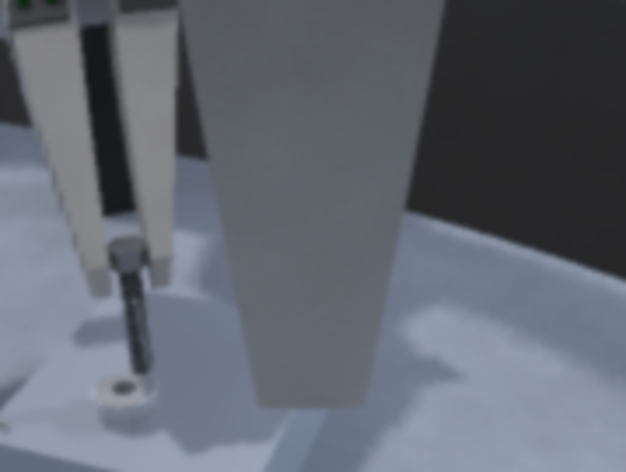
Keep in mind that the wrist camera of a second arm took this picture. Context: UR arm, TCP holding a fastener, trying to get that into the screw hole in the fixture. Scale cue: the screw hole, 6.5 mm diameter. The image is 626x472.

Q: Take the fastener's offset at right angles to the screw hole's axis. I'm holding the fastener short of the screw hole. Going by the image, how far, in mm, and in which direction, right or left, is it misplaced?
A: 5.3 mm, right
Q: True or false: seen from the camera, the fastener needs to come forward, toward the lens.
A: True
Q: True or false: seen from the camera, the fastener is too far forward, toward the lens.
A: False
